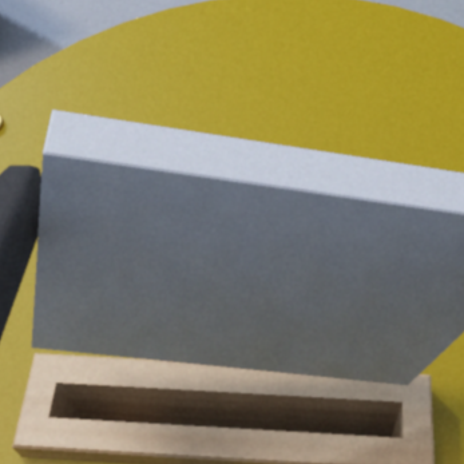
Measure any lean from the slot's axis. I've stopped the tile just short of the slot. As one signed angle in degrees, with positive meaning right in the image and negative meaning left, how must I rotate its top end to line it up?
-15°
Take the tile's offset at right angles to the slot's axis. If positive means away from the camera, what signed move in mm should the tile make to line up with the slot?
-4 mm
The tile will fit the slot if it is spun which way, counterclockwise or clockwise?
clockwise
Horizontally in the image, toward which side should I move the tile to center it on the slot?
The left.
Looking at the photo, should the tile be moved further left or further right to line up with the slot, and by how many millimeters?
Further left, 2 mm
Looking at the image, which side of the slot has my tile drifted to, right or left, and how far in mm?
Right, 2 mm
